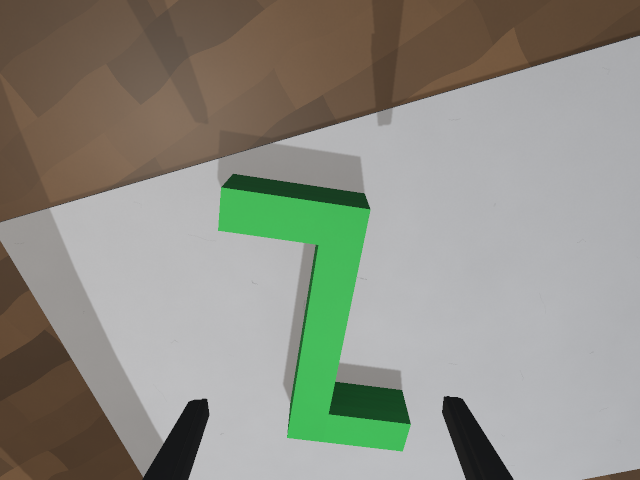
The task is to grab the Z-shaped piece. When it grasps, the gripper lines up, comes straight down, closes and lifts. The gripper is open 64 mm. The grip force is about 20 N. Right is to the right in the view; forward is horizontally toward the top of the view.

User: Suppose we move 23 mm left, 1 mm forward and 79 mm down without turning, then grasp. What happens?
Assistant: A finger hits the Z-shaped piece on the way in.

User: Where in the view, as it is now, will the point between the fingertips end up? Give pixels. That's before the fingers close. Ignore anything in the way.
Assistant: (271, 273)
